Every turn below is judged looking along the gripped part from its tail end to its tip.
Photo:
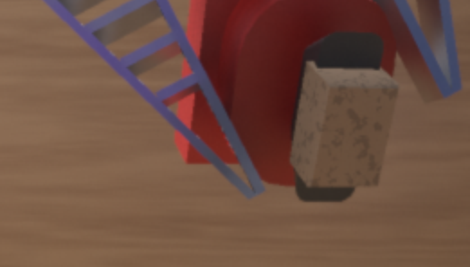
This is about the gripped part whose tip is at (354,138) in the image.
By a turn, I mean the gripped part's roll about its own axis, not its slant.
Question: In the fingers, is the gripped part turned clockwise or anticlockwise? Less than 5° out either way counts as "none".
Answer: Anticlockwise

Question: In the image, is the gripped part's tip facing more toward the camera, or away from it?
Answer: Toward

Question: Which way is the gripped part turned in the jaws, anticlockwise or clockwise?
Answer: Anticlockwise
